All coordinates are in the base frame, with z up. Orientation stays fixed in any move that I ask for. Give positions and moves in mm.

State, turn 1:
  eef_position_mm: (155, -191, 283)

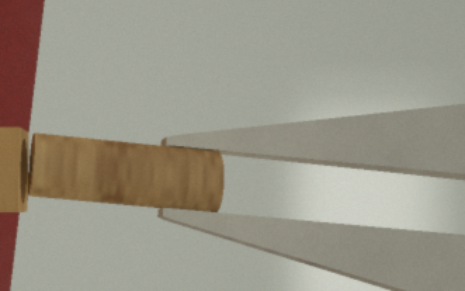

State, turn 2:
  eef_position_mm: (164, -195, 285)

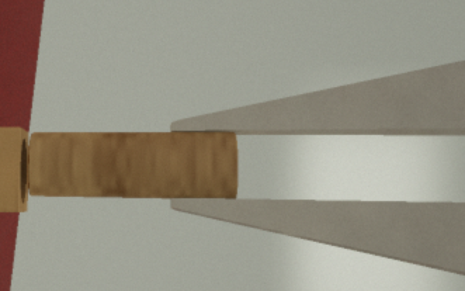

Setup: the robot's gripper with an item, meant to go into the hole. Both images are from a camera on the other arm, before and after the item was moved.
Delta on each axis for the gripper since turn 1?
(9, -4, 2)
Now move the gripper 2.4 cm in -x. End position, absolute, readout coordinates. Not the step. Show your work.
Now at (164, -195, 285)
Move by (-24, 0, 0)
x: 164 - 24 = 140
y: -195 + 0 = -195
z: 285 + 0 = 285
Final answer: (140, -195, 285)
